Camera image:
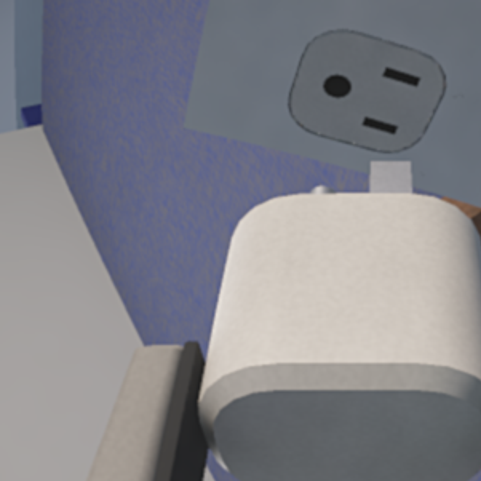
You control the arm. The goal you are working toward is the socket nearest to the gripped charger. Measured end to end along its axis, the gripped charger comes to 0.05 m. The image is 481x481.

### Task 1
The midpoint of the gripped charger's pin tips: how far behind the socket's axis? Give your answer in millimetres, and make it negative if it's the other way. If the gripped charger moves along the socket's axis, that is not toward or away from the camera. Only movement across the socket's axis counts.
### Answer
-0.3
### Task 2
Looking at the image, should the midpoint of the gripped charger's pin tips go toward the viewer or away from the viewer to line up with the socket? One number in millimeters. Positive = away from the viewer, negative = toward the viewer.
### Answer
0.3
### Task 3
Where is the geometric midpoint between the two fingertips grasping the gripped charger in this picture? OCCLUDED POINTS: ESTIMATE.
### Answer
(352, 373)
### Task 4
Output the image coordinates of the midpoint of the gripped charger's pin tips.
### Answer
(359, 195)
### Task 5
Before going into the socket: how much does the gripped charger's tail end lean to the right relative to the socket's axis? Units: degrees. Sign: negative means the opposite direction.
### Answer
1
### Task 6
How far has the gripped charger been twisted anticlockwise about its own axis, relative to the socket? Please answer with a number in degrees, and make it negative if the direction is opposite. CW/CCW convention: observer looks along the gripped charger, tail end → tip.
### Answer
19
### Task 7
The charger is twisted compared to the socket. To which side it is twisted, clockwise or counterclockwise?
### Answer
Counterclockwise
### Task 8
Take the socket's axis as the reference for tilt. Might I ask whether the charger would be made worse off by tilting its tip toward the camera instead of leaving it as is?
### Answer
No
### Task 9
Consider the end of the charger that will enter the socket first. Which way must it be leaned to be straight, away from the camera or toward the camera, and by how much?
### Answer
Toward the camera, 4°
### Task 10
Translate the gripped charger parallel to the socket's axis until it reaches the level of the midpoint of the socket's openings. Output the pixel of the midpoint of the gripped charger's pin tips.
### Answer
(367, 93)
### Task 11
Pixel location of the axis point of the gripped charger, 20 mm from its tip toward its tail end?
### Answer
(356, 277)
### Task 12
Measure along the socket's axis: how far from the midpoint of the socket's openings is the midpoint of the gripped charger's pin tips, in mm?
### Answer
31.6 mm
